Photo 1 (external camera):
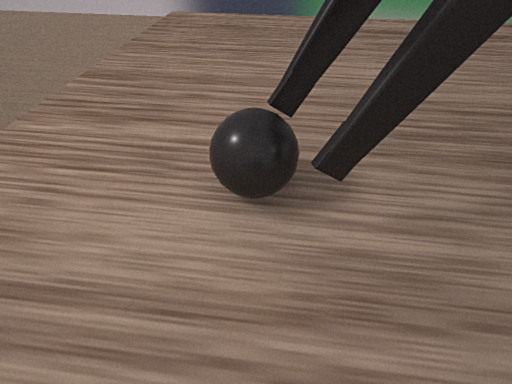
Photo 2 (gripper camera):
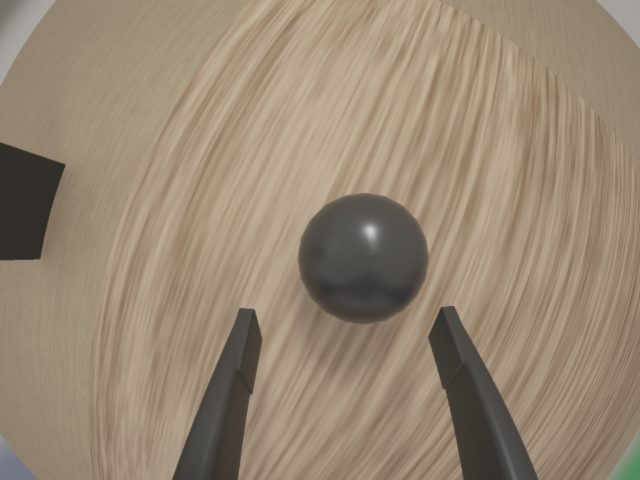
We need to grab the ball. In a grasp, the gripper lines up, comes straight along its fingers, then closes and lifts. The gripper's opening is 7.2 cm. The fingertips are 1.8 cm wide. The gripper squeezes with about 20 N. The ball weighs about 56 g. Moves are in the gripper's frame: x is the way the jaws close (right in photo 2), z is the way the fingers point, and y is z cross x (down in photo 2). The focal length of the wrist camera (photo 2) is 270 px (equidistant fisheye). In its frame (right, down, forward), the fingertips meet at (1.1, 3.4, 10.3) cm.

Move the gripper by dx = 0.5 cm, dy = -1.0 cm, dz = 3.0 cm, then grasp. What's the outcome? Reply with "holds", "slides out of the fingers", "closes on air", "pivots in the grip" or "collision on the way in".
holds

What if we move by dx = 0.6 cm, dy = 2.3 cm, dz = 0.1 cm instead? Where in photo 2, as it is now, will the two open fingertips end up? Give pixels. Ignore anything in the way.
(281, 355) and (431, 351)

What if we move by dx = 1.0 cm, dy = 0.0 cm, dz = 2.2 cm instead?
(288, 289) and (439, 287)
